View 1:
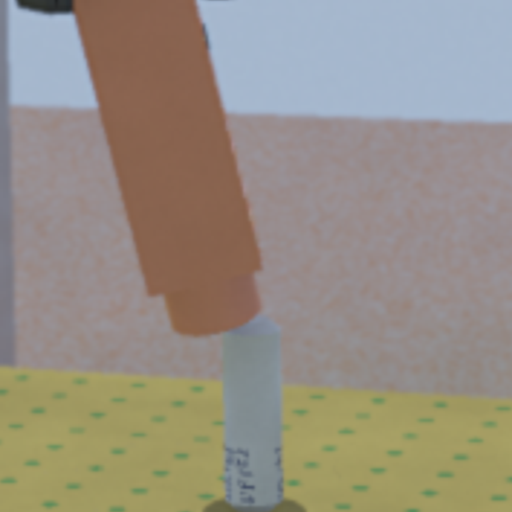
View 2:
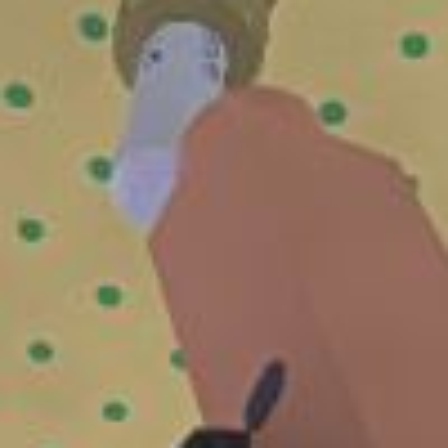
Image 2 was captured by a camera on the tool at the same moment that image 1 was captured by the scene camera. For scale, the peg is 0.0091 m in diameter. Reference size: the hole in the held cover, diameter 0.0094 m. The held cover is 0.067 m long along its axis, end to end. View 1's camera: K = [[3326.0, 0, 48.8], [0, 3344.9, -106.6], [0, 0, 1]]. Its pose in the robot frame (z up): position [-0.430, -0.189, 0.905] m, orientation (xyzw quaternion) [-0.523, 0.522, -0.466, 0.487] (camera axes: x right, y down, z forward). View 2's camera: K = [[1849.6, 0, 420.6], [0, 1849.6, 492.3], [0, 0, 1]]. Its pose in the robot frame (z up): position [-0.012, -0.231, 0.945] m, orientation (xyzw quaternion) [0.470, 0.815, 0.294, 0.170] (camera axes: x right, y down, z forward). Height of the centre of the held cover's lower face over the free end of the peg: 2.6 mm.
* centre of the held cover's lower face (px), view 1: x=217, y=317
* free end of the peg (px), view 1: x=251, y=318
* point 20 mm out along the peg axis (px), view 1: x=249, y=191
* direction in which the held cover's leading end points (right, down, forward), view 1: [0.25, 0.94, 0.23]
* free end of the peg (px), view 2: x=155, y=197
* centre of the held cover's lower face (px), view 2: x=253, y=156
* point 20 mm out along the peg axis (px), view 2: x=130, y=315
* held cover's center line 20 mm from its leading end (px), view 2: x=301, y=267
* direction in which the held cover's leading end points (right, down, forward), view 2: [-0.27, -0.60, 0.75]
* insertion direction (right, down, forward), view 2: [0.00, -0.64, 0.77]
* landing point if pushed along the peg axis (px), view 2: x=255, y=142
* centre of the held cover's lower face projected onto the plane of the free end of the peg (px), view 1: x=217, y=333

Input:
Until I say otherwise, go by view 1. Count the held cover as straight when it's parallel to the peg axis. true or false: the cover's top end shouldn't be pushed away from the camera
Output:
false

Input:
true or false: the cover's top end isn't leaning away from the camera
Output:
true

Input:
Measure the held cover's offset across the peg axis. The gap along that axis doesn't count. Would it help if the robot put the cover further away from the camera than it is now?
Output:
Yes

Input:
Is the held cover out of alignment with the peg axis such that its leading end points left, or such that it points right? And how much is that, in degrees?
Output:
13 degrees right

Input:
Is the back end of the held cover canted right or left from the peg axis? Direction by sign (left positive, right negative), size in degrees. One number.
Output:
13
